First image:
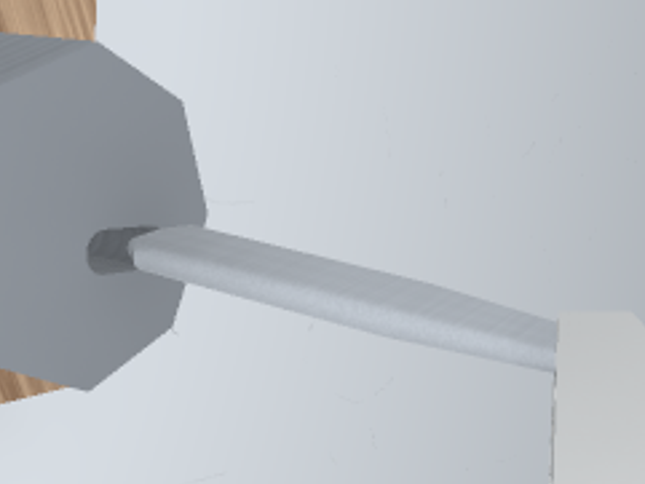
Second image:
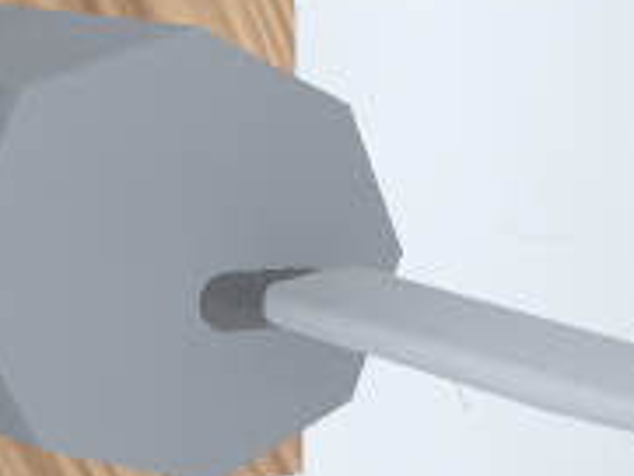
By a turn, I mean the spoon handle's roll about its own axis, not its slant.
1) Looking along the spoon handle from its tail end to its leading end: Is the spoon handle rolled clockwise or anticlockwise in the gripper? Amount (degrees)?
8 degrees clockwise
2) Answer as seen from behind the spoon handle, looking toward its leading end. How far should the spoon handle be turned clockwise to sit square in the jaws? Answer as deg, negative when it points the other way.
-8
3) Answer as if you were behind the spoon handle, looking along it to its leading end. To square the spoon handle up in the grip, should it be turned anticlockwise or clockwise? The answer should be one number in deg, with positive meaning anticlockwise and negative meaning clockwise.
8
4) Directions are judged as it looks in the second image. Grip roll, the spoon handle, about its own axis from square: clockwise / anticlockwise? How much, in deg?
8 degrees clockwise
